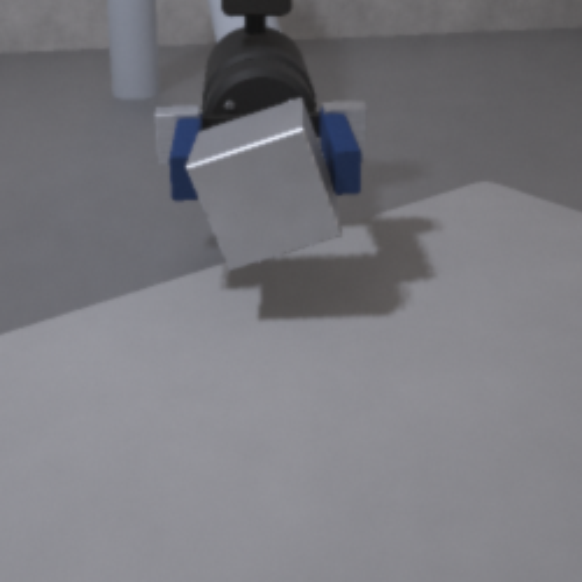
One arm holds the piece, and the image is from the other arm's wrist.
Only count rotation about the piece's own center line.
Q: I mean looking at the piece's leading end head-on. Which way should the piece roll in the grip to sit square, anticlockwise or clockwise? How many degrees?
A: 19° clockwise
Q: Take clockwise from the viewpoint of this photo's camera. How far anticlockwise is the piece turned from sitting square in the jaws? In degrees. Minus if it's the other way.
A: 19
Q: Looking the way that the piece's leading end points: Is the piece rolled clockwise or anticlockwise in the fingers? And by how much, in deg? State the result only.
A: 19° clockwise
